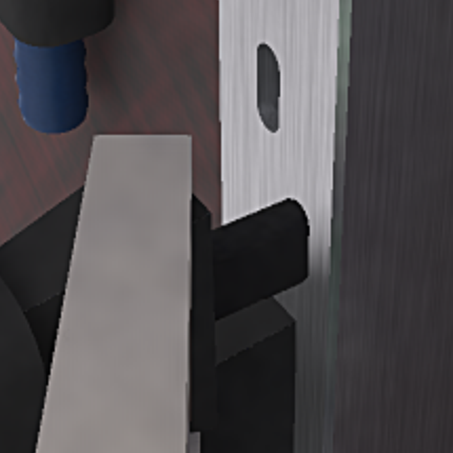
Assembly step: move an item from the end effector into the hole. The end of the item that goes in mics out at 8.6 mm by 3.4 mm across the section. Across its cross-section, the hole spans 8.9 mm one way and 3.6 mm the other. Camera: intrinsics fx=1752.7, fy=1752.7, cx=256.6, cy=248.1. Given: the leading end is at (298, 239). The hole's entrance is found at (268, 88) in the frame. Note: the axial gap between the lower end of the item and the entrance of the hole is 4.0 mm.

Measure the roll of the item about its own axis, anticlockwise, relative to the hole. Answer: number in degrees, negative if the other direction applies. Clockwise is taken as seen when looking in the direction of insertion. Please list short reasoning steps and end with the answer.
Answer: Across its leading end, its midline runs from (287, 229) to (308, 250)
Matched to the hole, that would run from (287, 229) to (308, 250)
So it's rolled about 0°
Final answer: 0
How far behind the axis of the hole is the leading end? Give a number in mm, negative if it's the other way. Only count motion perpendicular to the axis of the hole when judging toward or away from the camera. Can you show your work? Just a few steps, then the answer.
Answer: Leading end at (298, 239), hole at (268, 88)
Gap along the axis ≈ 4.0 mm
Pushed straight in, it lands at (337, 223)
Its miss has a component of 14.7 px toward the viewer
Scale that way ≈ 5.2 px/mm
Offset = 14.7 / 5.2 = 2.8 mm
Final answer: -2.8
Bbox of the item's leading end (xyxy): [287, 199, 309, 279]
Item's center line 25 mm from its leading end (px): (28, 355)
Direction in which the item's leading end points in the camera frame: [0.85, -0.36, 0.39]
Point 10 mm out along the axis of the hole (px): (166, 126)
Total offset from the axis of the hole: 13.1 mm
